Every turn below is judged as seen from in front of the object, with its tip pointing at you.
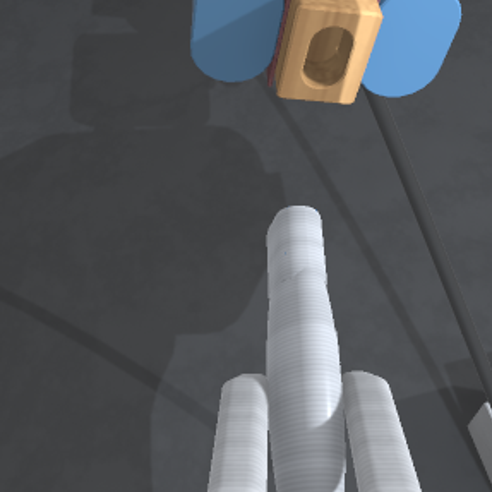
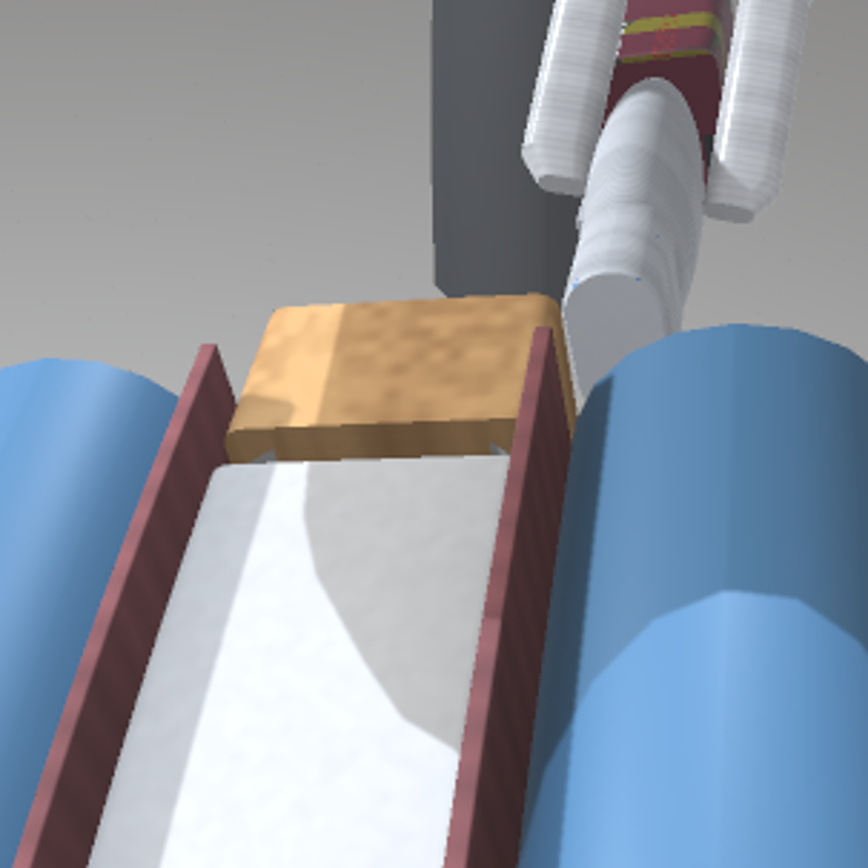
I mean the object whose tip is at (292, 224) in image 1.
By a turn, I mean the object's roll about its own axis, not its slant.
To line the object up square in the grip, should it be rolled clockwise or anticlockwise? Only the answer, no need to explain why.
clockwise
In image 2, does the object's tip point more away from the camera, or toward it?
toward
